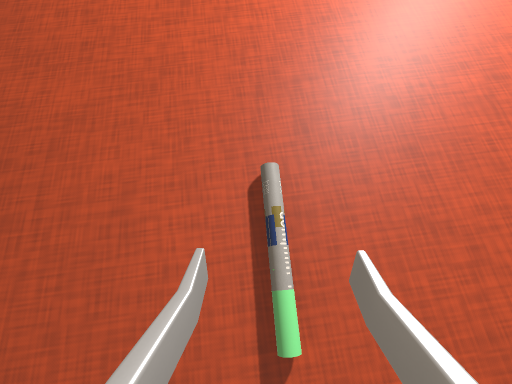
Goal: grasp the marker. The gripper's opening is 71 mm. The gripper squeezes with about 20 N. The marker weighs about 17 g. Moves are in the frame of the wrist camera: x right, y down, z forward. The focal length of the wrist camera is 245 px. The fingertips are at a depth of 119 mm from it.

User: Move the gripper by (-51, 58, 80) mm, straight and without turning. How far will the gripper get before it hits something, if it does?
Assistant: About 61 mm

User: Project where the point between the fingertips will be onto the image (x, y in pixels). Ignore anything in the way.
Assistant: (207, 307)

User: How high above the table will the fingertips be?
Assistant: -19 mm

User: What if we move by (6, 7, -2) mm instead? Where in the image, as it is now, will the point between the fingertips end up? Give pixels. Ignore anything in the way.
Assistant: (292, 280)

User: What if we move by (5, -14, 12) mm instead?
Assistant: (285, 232)

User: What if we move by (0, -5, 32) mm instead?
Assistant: (274, 241)

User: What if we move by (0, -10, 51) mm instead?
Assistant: (272, 228)
